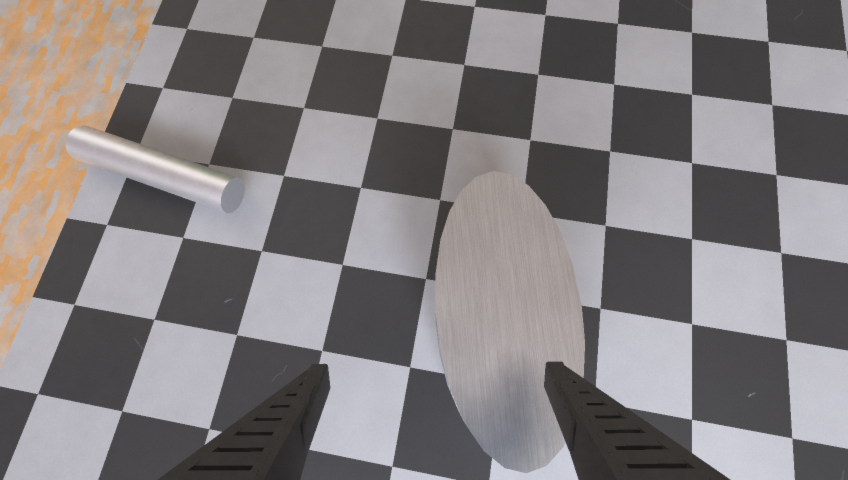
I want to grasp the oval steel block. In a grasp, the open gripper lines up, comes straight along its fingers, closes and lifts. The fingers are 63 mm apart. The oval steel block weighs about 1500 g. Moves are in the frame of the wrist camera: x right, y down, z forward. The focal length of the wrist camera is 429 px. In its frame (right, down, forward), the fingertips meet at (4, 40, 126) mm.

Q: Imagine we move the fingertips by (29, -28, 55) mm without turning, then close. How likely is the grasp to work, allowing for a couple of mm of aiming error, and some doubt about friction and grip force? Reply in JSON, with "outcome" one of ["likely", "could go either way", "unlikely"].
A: {"outcome": "could go either way"}

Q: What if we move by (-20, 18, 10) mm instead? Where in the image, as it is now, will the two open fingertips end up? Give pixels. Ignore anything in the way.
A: (273, 422) and (471, 421)

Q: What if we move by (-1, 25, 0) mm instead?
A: (327, 461) and (542, 460)

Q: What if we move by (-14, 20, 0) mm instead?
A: (283, 445) and (497, 444)

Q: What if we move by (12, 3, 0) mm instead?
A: (369, 384) and (585, 382)

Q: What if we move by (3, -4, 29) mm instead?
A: (355, 338) and (530, 336)

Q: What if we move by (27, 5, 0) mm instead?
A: (421, 392) and (637, 390)
